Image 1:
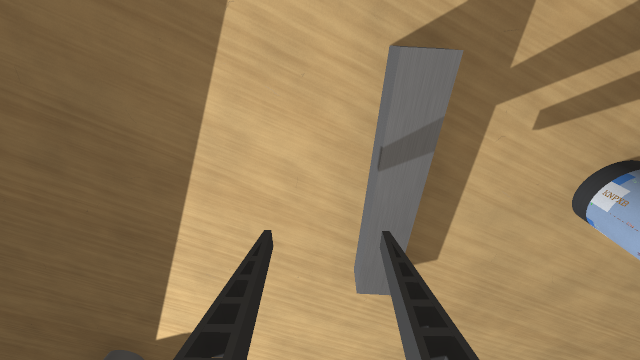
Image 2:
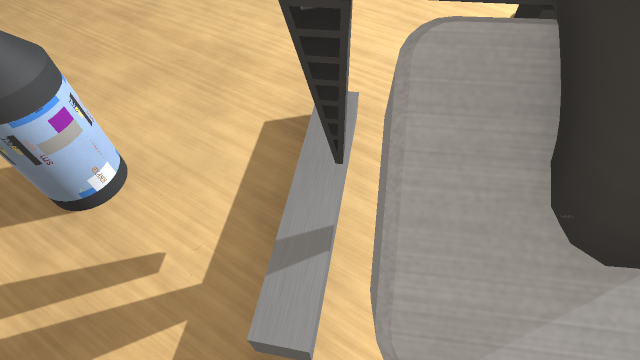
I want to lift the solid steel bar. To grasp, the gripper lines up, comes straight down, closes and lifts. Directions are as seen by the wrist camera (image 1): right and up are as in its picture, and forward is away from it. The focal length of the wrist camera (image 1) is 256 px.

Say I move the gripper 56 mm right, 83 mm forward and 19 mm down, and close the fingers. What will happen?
It swings in the fingers, since they grip too far from its center of mass.

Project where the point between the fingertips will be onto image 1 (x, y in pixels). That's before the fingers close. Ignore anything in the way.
(382, 238)

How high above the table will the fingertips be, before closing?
9 mm

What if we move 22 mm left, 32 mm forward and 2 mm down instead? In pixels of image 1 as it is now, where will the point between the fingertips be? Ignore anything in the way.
(296, 232)

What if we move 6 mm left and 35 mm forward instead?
(318, 228)

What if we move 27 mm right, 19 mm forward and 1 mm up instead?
(363, 230)
